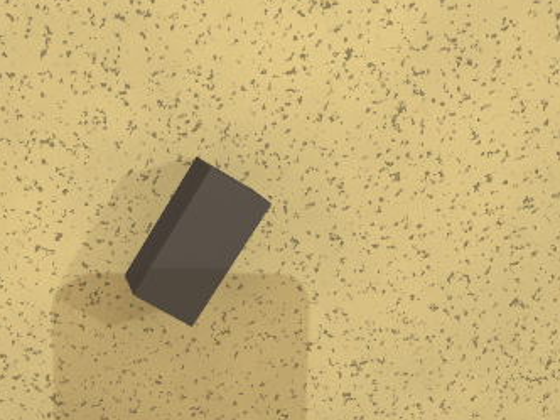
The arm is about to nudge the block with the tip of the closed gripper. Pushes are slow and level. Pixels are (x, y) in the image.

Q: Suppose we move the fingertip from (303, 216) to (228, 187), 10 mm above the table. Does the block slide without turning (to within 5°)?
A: No
